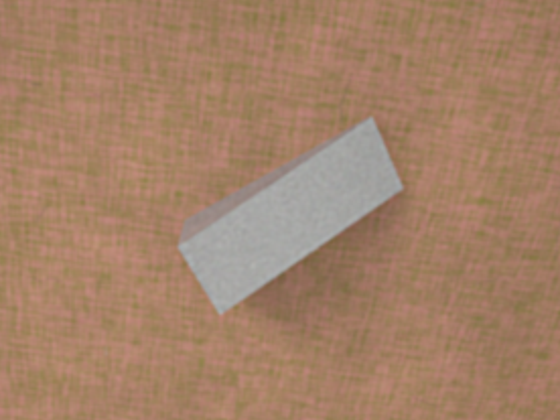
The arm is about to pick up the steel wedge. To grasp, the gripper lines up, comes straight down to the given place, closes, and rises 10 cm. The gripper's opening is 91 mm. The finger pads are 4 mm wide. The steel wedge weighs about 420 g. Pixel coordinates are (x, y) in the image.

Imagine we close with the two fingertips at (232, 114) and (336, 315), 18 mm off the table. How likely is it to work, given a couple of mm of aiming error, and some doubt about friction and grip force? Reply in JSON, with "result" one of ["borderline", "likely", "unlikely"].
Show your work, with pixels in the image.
Way in: clear.
The fingers overlap it by 4 mm from their tips.
Width at the pads: 31 mm
Once gripped, the pads press on it head-on.
Weight: about 420 g
Center of mass: (267, 225), 9 mm horizontally from the middle of where it's gripped
The pads can hold that.
Answer: {"result": "likely"}
